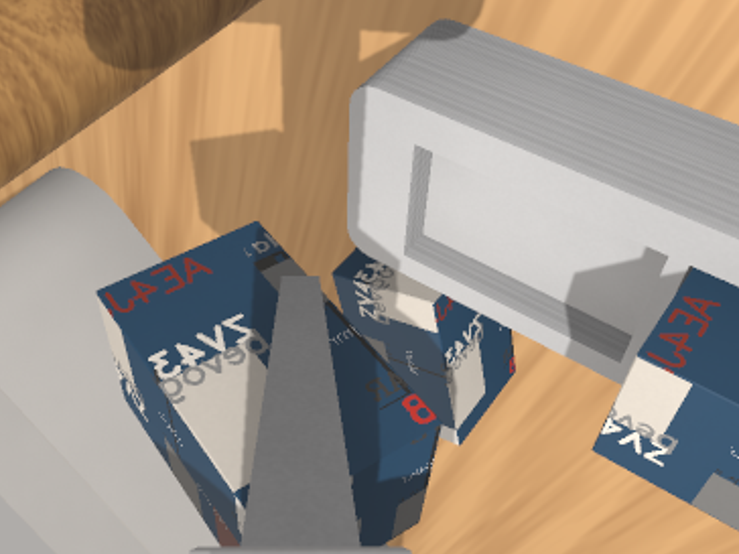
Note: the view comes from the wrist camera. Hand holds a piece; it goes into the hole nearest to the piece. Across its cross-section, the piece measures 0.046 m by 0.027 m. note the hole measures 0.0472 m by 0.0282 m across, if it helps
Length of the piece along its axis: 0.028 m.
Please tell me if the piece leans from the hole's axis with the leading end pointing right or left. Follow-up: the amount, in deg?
19 degrees right
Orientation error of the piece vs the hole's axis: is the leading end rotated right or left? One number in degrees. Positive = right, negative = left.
19
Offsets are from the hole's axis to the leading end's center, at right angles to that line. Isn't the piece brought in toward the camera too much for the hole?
Yes
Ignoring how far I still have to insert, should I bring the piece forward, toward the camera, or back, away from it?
I should bring it back.
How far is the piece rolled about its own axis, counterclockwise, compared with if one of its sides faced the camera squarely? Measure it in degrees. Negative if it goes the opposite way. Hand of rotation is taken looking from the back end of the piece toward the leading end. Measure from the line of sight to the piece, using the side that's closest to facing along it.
32
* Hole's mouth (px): (518, 255)
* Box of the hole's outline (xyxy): [403, 144, 668, 363]
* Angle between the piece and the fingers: 57 degrees
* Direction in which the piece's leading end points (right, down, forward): [0.84, -0.43, 0.34]
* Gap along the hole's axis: 43.5 mm
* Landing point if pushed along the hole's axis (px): (480, 210)
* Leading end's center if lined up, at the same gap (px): (384, 418)
